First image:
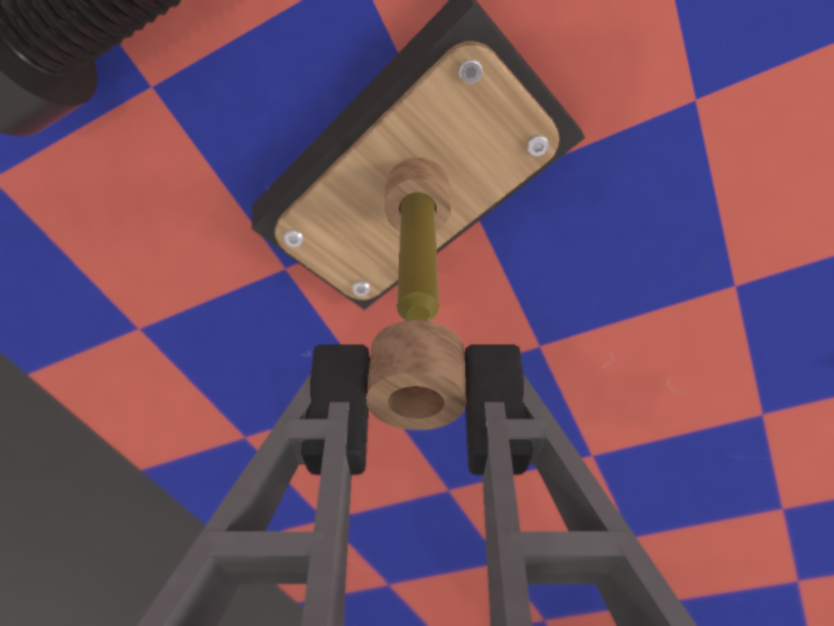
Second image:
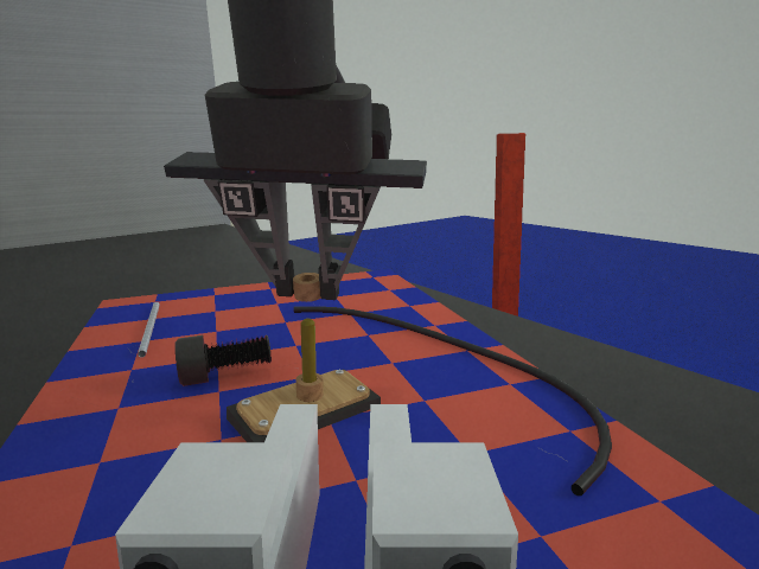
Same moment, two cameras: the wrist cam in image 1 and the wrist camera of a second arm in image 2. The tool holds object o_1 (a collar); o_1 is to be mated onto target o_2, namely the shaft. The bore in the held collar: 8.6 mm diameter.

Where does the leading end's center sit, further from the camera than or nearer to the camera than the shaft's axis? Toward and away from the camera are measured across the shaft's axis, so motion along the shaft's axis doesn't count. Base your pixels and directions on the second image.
further
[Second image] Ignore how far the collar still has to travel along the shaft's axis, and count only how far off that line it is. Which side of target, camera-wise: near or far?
Far.
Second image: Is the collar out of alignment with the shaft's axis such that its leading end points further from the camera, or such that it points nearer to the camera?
further
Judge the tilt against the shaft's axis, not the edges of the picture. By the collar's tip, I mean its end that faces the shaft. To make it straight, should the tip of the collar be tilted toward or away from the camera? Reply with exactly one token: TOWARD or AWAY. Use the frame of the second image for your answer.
TOWARD
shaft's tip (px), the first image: [417, 314]
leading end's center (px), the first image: [417, 349]
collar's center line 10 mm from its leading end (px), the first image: [416, 400]
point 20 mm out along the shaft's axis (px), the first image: [418, 398]
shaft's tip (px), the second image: [307, 319]
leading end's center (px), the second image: [308, 295]
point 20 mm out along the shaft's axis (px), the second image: [306, 285]
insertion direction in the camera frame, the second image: [-0.02, 0.94, 0.34]
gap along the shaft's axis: 12.6 mm
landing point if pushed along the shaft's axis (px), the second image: [309, 317]
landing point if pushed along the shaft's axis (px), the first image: [417, 300]
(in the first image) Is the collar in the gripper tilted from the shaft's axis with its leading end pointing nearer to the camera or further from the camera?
nearer
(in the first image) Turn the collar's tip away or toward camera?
away
